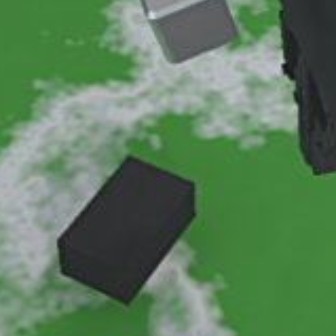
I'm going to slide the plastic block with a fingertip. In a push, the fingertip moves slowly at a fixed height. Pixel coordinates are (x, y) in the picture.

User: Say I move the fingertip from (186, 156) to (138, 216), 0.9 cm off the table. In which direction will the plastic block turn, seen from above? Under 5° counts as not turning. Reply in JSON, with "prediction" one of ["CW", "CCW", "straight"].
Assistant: {"prediction": "straight"}
